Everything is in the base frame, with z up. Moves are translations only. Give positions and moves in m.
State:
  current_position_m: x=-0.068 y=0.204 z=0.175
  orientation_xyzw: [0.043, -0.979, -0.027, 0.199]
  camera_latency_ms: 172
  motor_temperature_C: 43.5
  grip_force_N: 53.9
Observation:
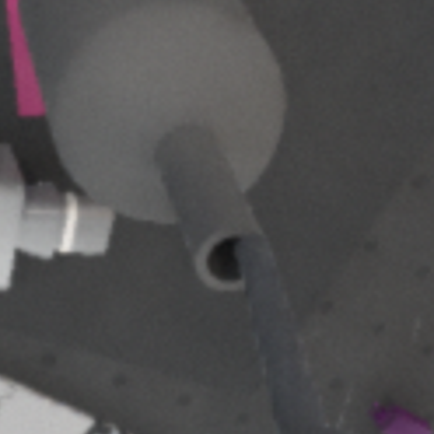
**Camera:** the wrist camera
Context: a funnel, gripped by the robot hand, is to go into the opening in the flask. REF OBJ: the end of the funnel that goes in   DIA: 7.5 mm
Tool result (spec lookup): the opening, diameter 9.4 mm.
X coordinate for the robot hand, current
-0.068
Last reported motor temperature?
43.5 C
